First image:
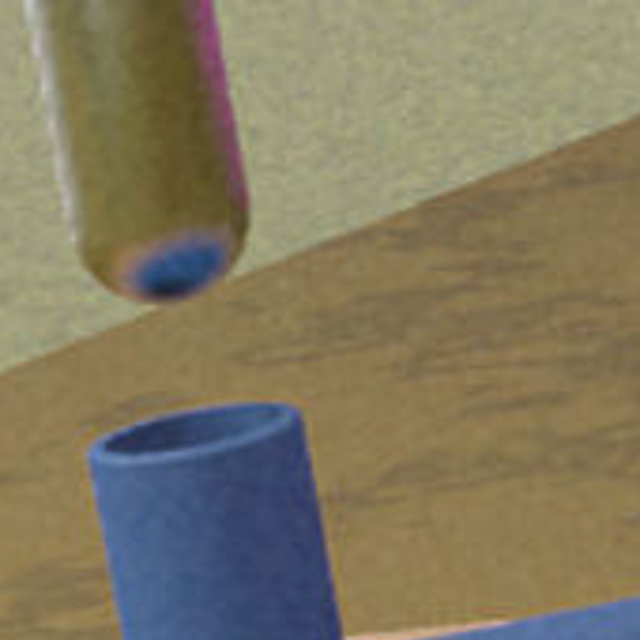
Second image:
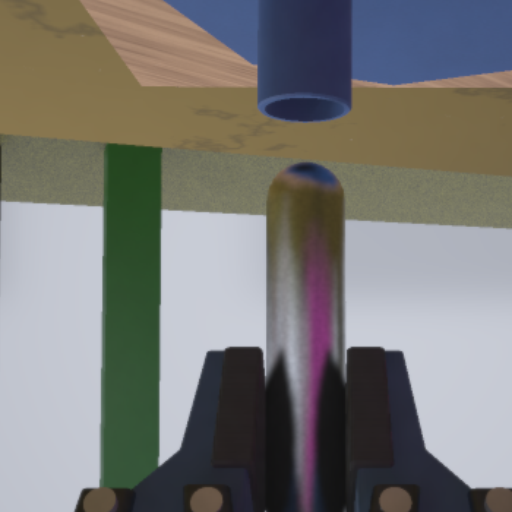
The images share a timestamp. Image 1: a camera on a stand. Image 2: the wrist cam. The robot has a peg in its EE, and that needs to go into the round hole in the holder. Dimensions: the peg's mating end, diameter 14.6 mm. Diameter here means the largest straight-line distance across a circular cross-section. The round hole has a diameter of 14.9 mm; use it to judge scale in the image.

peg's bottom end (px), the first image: [176, 302]
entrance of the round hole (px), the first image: [193, 429]
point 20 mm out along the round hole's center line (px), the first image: [147, 184]
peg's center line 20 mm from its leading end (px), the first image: [129, 54]
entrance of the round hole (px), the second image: [304, 110]
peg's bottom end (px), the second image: [305, 163]
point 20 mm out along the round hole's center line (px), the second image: [304, 216]
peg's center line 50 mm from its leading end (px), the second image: [305, 435]
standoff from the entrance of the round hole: 10 mm
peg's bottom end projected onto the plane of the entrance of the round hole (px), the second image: [306, 108]
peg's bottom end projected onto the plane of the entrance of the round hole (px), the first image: [200, 426]
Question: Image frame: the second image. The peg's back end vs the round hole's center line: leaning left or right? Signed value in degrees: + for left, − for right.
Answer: 0.0
